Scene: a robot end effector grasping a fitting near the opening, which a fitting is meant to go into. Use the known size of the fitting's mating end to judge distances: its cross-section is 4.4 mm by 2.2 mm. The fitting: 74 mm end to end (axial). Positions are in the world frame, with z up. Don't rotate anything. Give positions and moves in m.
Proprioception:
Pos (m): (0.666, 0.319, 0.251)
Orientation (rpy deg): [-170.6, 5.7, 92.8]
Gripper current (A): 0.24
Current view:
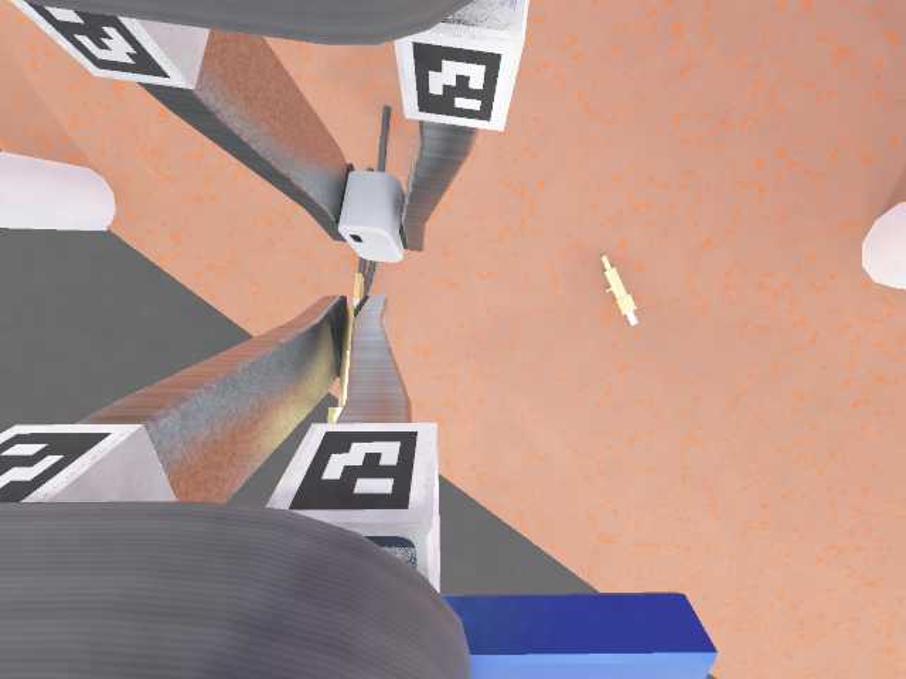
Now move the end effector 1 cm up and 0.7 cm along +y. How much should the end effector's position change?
(0.000, 0.007, 0.010)
